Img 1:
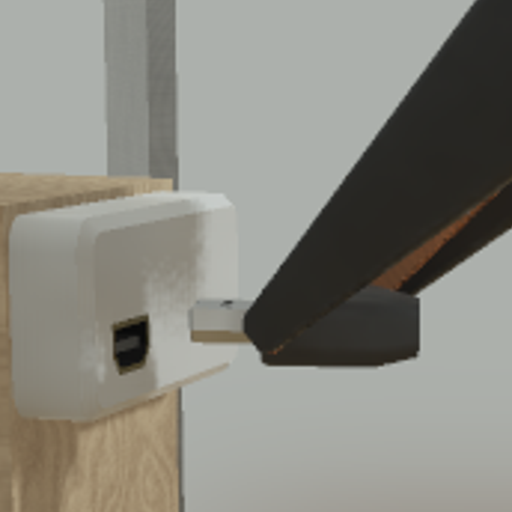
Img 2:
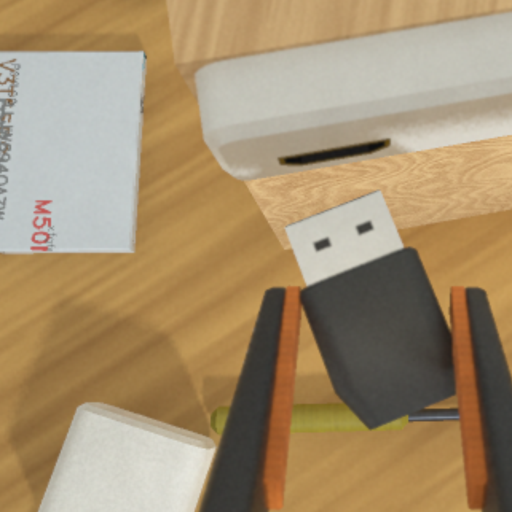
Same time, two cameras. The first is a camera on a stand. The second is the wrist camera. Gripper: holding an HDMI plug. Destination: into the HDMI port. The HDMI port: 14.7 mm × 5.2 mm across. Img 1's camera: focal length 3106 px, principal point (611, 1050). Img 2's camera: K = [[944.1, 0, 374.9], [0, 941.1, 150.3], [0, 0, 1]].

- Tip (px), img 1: (193, 321)
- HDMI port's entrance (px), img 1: (131, 345)
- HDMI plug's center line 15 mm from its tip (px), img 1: (310, 324)
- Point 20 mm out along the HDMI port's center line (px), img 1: (280, 351)
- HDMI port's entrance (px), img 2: (335, 153)
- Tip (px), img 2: (332, 210)
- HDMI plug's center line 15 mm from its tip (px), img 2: (372, 311)
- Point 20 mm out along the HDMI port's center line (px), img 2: (359, 289)
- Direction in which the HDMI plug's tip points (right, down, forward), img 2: [-0.37, -0.90, 0.23]
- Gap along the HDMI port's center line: 8.9 mm
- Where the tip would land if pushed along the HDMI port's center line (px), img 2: (322, 149)
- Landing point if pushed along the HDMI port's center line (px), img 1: (127, 318)
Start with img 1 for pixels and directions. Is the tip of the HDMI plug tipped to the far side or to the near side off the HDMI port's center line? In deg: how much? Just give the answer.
11 deg to the near side
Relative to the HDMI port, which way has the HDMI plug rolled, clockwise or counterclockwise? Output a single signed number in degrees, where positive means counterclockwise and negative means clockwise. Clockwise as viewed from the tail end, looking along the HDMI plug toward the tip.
0
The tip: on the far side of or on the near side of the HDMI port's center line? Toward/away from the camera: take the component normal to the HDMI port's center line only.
Near side
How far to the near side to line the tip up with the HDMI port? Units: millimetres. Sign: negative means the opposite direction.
-2.0
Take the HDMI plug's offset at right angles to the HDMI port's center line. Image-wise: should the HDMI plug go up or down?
Down
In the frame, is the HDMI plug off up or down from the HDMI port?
up
